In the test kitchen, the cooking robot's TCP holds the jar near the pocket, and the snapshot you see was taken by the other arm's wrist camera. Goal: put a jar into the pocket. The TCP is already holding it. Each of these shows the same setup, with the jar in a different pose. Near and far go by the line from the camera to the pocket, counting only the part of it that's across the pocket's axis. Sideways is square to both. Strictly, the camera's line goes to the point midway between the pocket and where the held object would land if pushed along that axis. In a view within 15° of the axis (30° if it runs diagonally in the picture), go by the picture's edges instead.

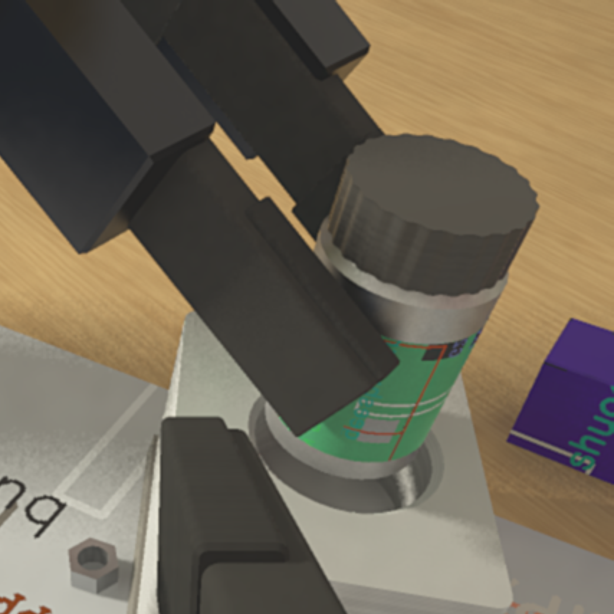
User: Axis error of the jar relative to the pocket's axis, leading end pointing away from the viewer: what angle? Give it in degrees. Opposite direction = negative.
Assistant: +2
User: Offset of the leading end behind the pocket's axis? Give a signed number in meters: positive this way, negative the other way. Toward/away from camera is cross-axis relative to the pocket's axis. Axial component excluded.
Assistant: +0.0005
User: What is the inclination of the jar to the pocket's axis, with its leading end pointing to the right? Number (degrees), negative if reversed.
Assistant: 0
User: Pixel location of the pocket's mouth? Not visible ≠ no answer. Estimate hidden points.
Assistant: (345, 440)

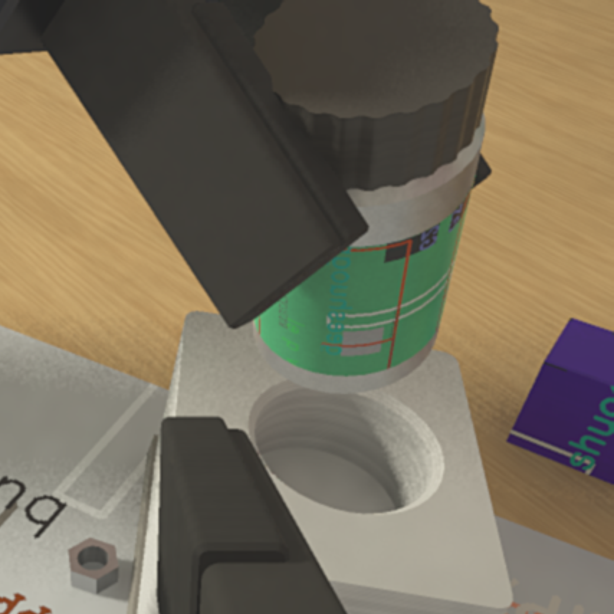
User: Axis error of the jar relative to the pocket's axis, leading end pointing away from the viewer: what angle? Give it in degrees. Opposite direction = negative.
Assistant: +17
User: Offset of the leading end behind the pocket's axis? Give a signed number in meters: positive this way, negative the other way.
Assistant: -0.0062
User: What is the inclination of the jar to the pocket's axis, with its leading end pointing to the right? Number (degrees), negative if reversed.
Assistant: +10
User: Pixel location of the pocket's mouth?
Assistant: (345, 440)

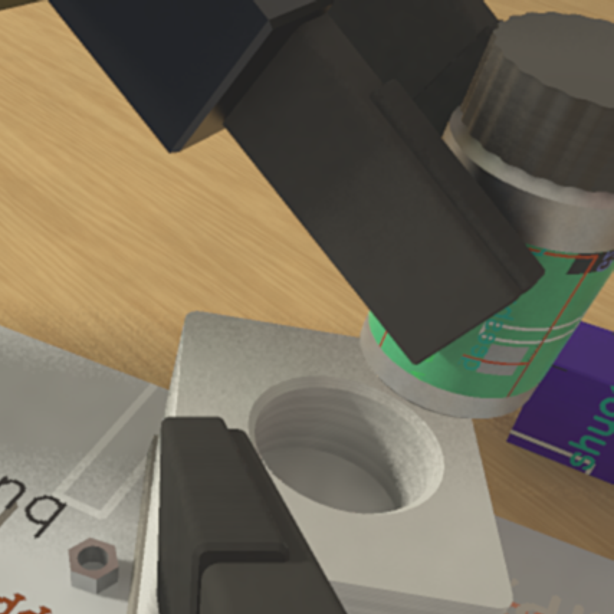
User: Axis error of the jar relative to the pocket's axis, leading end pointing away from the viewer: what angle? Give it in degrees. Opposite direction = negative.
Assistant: +2
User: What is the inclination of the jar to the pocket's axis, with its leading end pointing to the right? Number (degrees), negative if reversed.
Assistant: -1
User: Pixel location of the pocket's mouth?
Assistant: (345, 440)

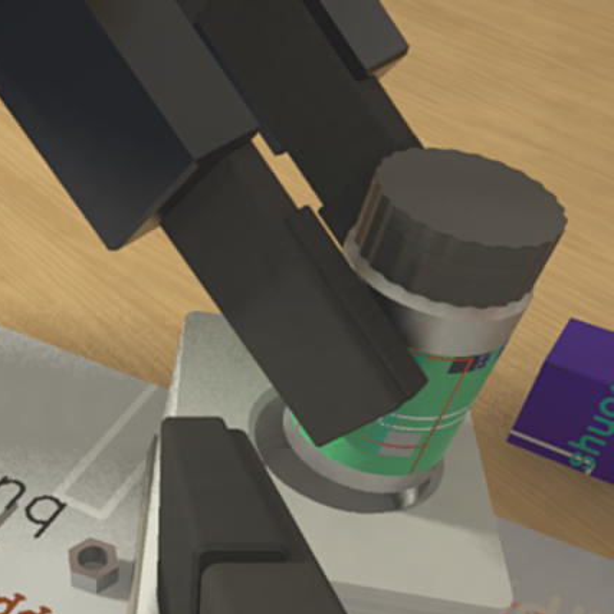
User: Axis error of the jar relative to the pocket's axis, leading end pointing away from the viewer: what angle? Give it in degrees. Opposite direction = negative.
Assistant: 0
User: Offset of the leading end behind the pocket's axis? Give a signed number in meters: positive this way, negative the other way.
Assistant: -0.0006
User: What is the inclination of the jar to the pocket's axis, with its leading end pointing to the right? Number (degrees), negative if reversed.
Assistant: 0
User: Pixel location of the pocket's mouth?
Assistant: (345, 440)

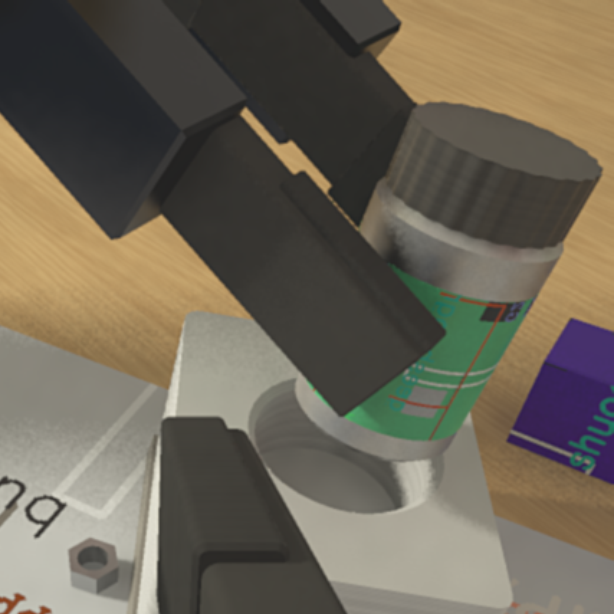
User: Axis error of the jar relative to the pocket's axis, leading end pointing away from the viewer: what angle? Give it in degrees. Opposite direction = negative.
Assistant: -8
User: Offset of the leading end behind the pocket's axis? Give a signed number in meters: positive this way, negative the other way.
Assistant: -0.0009
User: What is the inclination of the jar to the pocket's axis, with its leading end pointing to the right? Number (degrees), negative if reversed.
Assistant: -2
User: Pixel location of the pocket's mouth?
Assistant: (345, 440)

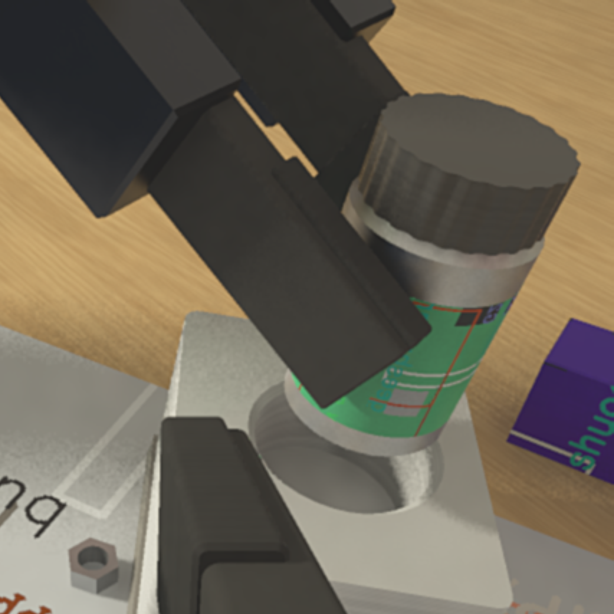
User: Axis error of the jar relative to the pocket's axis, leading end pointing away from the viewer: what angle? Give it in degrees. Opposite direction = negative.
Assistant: 0
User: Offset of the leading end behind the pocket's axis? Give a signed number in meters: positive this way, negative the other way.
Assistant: 0.0000
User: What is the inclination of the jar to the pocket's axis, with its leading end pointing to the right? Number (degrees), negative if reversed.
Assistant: 0
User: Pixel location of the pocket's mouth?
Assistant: (345, 440)

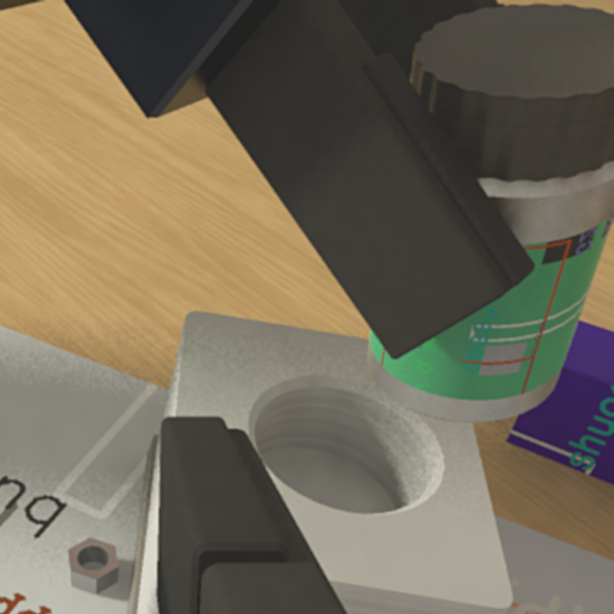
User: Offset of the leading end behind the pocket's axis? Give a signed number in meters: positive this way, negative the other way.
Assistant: -0.0022
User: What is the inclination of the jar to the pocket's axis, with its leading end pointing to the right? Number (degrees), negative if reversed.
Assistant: +12
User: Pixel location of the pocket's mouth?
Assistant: (345, 440)

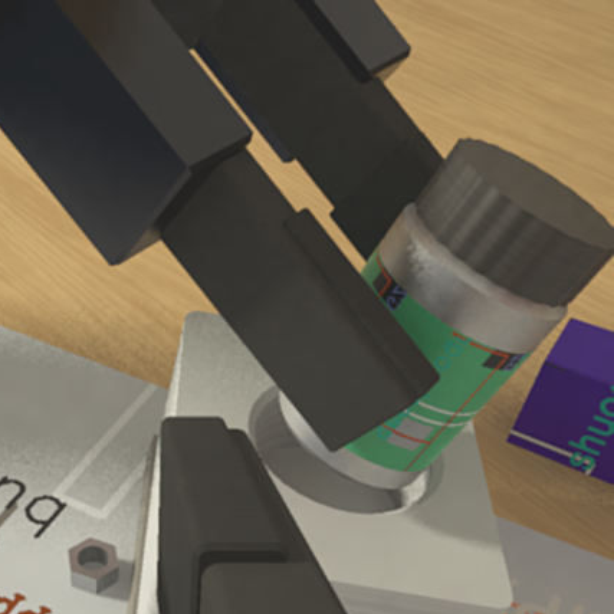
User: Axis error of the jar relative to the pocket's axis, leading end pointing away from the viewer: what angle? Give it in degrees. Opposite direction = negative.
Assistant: -10
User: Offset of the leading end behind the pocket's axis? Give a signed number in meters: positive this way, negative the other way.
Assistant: -0.0053
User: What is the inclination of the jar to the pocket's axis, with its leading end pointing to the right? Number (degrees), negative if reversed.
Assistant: -13
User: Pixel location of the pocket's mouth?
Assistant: (345, 440)
